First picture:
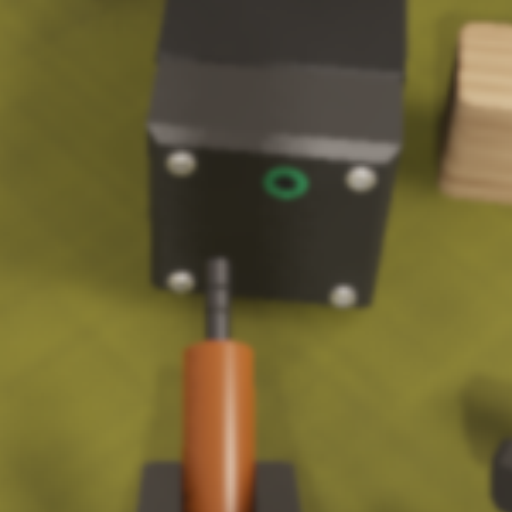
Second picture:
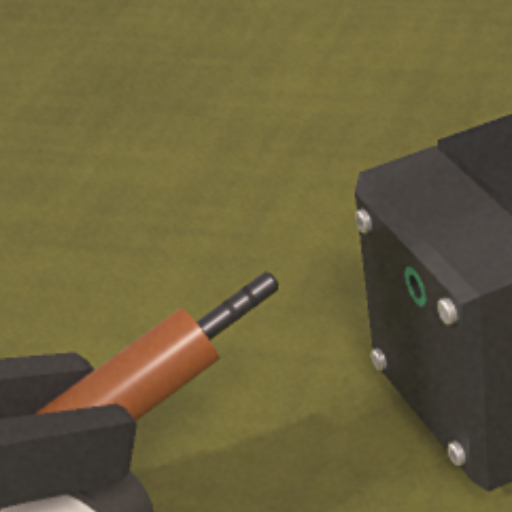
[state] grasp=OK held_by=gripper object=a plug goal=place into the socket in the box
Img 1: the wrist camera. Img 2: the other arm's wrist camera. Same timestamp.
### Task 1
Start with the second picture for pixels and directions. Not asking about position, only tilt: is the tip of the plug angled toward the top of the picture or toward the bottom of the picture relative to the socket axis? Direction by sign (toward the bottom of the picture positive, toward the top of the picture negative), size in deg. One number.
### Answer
-15.5
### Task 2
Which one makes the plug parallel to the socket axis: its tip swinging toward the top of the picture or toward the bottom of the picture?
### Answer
down
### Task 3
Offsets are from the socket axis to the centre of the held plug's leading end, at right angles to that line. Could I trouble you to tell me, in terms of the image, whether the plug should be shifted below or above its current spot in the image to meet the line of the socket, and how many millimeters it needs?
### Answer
Below, 8.9 mm
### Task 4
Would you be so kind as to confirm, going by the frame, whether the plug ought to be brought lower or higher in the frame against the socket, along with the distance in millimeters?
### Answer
Lower, 8.9 mm
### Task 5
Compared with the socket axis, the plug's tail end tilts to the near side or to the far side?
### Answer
far side
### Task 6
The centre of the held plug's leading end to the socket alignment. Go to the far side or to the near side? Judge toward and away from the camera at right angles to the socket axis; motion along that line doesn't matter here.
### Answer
near side
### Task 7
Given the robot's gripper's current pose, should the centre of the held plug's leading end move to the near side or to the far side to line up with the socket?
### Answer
near side
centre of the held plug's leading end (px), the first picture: [217, 260]
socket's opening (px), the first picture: [285, 183]
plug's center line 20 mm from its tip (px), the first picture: [217, 394]
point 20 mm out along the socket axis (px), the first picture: [276, 286]
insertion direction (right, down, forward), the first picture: [0.10, -0.77, 0.63]
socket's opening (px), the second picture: [415, 286]
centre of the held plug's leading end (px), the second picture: [274, 279]
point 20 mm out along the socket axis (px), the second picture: [298, 332]
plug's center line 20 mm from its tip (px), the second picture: [168, 357]
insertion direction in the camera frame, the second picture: [0.89, -0.36, 0.30]
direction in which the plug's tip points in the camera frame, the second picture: [0.78, -0.60, 0.19]
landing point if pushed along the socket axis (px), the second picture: [387, 236]
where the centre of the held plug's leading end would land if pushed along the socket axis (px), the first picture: [229, 159]
